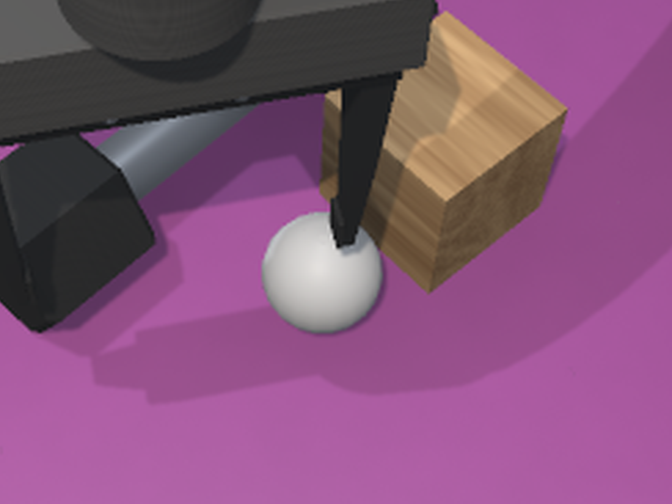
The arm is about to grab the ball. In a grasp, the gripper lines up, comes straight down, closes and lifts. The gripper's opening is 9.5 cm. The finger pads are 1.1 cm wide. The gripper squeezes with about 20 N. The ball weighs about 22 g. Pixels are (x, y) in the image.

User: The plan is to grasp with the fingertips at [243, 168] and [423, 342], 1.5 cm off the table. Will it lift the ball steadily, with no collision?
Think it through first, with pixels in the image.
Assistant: Way in: clear.
The fingers overlap it by 2.5 cm from their tips.
Width at the pads: 3.8 cm
Once gripped, the pads press on it about 20° from head-on.
Weight: about 22 g
Center of mass: [321, 272], 1.0 cm horizontally from the middle of where it's gripped
The pads can hold that.
Answer: Yes
